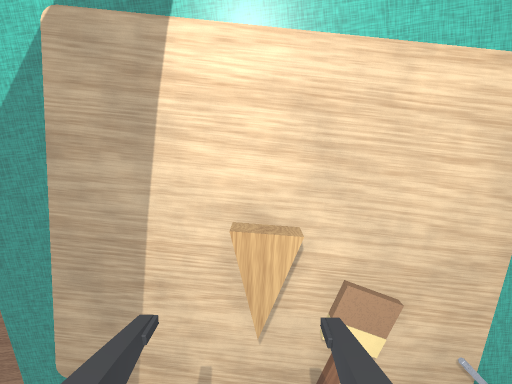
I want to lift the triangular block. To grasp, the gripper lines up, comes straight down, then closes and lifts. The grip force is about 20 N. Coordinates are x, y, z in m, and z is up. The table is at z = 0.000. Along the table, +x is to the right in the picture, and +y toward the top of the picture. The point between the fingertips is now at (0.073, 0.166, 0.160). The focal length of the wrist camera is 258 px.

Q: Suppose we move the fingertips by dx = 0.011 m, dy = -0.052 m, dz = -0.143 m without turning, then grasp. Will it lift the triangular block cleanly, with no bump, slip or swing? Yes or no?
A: Yes

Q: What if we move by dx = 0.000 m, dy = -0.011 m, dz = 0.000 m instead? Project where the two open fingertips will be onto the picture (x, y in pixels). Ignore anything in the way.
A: (160, 337) and (319, 340)

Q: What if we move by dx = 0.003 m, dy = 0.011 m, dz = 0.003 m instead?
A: (161, 302) and (329, 304)

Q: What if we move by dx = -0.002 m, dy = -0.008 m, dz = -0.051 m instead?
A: (185, 280) and (299, 281)

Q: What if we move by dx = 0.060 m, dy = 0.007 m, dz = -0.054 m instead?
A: (273, 258) and (389, 260)
